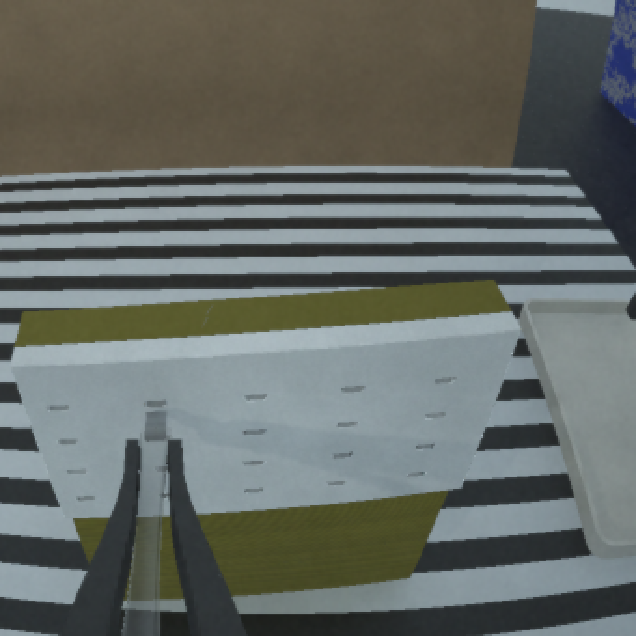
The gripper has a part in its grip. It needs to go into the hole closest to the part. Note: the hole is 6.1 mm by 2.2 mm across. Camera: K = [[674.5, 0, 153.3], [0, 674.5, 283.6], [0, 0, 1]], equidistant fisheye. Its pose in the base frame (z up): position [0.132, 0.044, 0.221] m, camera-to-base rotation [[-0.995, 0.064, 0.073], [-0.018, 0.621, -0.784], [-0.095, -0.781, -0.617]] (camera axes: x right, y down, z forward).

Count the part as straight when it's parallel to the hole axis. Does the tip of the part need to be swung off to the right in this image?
No.

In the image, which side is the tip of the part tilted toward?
Right

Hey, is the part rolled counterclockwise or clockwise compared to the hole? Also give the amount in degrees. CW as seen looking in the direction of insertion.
Can't tell exactly from this view: probably between 20 deg clockwise and 12 deg counterclockwise. I'd look again from closer, or from another side.

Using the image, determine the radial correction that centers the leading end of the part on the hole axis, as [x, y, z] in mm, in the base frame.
[0.3, 0.0, 1.4]

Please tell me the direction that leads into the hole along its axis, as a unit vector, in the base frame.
[0.01, -1.00, 0.00]

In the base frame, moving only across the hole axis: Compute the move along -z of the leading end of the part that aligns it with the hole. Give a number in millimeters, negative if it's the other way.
-1.4

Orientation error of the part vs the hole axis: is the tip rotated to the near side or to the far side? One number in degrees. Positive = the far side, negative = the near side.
3

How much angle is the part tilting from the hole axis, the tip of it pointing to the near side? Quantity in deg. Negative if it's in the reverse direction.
-3

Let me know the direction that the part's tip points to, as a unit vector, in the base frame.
[-0.03, -1.00, -0.05]
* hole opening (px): x=155, y=404
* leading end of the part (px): x=157, y=413
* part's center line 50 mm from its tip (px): x=144, y=583
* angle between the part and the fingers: 18 deg
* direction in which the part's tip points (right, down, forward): [0.06, -0.58, 0.81]
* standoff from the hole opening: 1.9 mm
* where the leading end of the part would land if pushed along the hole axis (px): x=157, y=407
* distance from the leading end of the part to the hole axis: 1.5 mm
